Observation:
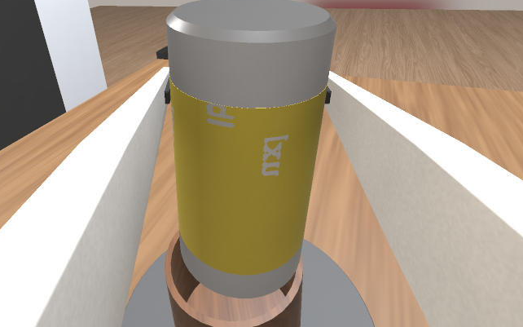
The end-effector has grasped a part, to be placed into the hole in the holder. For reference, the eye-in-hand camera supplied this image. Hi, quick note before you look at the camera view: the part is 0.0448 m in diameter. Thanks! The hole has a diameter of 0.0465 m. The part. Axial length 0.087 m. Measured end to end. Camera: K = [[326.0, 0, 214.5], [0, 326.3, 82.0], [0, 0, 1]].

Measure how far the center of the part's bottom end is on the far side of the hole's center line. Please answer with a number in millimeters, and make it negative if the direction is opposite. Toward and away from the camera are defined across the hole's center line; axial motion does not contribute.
2.8
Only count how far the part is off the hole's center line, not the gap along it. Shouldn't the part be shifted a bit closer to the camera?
Yes
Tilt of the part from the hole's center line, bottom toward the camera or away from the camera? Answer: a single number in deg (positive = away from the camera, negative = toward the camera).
1
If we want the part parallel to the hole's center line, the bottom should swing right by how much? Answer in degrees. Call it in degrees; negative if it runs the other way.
4
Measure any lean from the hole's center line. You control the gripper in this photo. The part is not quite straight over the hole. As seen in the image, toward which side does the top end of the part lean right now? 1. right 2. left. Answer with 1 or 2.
1
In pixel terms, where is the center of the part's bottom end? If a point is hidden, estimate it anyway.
[239, 241]
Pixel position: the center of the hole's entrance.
[232, 255]
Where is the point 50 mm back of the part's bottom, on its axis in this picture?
[244, 129]
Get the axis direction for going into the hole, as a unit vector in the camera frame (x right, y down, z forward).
[0.07, 0.92, 0.39]
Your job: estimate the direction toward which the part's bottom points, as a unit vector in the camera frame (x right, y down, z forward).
[0.00, 0.91, 0.41]
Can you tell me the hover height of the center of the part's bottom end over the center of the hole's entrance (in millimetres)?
3.4 mm
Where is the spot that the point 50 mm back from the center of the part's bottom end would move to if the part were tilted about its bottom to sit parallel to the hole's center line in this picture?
[232, 127]
